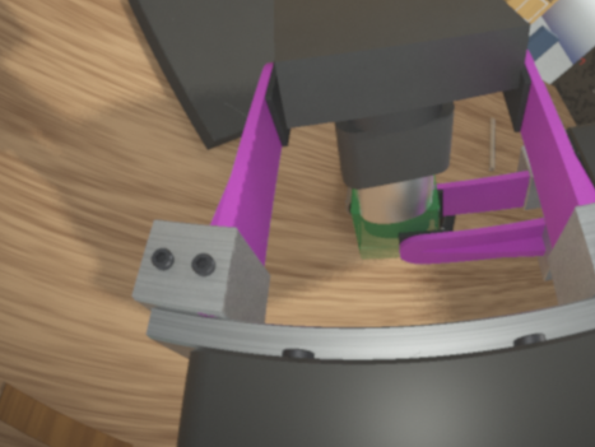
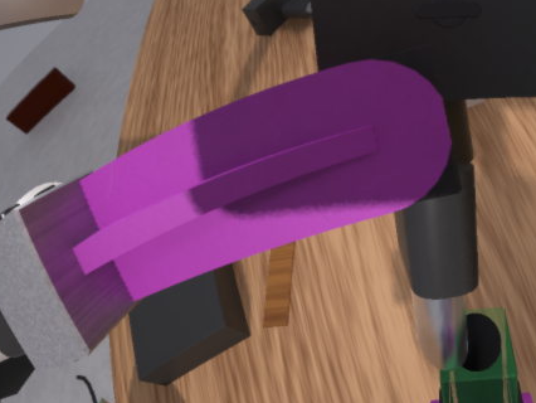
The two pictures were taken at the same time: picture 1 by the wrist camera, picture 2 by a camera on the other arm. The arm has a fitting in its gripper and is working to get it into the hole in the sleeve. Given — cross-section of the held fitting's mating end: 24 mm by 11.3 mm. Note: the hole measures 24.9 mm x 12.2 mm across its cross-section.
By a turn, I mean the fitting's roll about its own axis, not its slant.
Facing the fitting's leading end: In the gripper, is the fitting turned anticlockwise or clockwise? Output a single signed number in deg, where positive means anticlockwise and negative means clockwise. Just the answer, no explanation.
-13
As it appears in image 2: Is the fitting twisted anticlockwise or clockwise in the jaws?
anticlockwise
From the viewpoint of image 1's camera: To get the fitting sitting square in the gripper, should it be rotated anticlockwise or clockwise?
clockwise
